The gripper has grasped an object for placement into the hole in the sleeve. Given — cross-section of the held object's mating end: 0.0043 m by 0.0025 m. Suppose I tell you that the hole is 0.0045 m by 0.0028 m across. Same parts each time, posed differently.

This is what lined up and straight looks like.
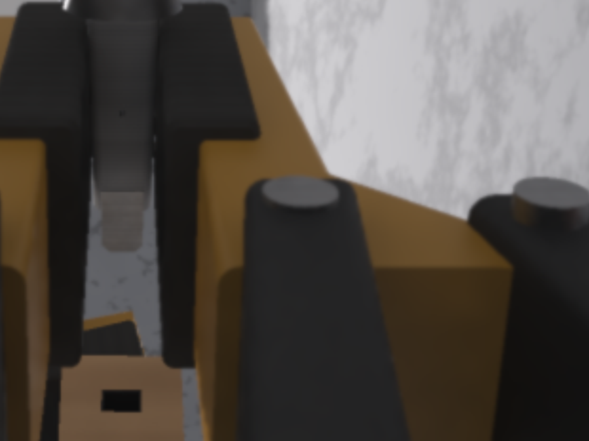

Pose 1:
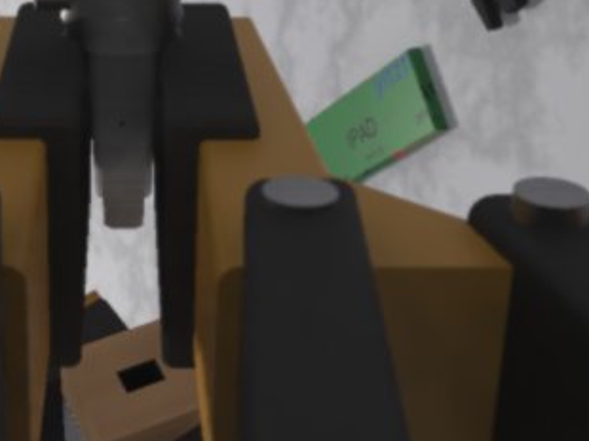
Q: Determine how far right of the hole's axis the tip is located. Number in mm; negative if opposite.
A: -2
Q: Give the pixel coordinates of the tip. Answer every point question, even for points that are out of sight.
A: x=123, y=222
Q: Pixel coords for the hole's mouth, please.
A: x=140, y=375
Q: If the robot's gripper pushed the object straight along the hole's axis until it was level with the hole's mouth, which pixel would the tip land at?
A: x=123, y=332
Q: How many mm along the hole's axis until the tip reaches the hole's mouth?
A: 20 mm

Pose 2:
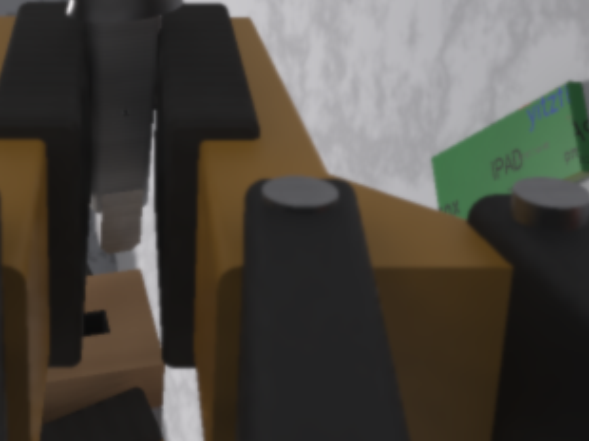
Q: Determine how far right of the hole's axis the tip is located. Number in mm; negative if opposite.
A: 4
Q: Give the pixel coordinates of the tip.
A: x=117, y=246
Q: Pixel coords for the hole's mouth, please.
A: x=85, y=324
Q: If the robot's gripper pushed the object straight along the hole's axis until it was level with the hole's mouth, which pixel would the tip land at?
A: x=117, y=297
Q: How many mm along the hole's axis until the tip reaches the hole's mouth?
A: 9 mm

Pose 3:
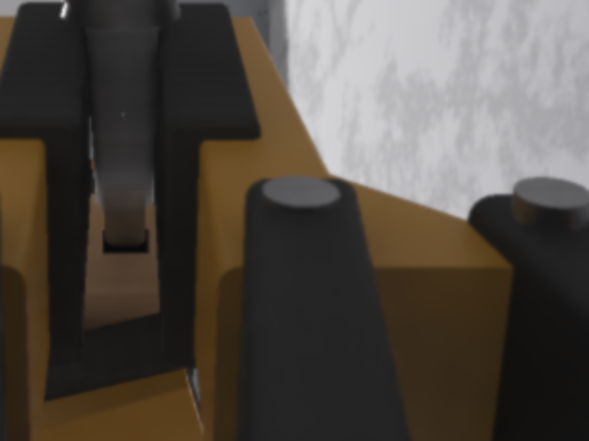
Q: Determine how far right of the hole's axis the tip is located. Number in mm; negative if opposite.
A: 0
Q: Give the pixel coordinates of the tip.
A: x=125, y=240
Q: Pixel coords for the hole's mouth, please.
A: x=125, y=241
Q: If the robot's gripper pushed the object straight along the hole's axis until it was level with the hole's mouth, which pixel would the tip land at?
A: x=125, y=241
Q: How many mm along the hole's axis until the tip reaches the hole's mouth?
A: 0 mm

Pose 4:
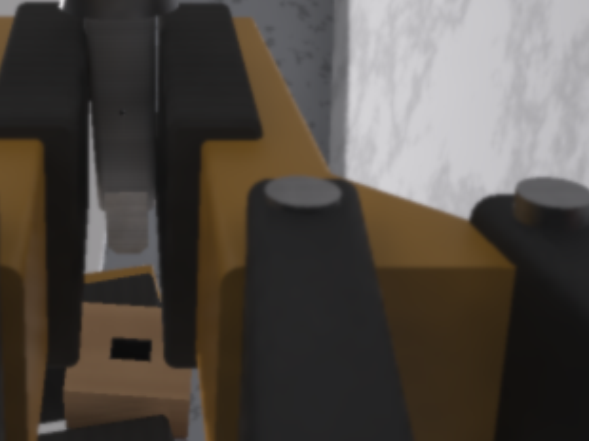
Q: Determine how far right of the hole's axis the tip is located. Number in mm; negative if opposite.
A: 0
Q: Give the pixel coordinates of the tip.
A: x=128, y=247
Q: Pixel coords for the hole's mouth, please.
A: x=131, y=349
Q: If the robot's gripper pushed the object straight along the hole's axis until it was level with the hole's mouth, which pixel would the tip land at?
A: x=128, y=376
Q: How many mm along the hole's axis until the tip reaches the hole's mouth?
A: 24 mm

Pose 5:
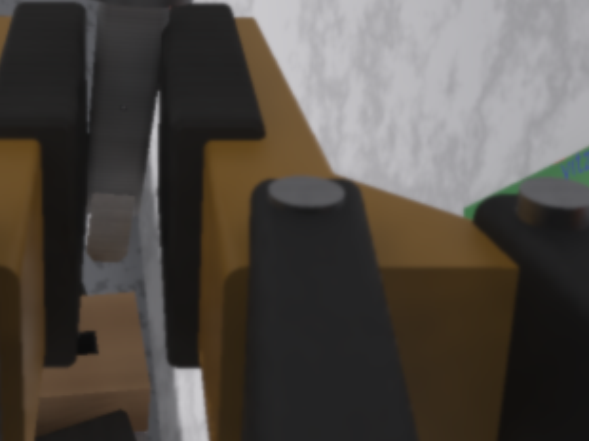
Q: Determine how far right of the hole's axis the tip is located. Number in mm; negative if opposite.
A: 3
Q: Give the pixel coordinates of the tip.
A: x=105, y=256
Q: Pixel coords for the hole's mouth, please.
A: x=74, y=343
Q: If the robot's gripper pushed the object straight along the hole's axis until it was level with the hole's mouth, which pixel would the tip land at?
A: x=103, y=322
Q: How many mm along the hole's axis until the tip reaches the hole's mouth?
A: 11 mm
